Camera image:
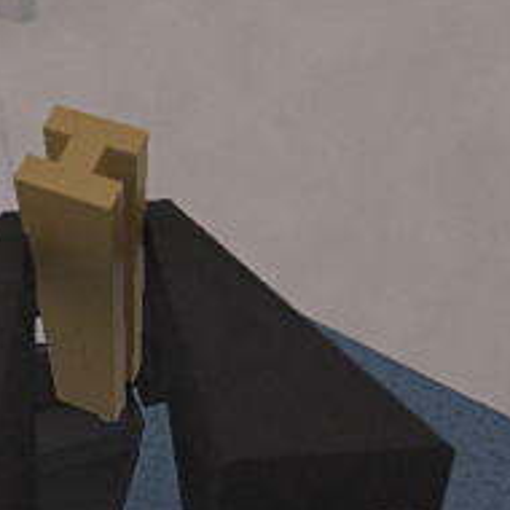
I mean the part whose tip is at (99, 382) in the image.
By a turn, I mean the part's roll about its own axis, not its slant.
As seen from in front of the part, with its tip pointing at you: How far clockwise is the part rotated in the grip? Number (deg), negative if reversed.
-26.5
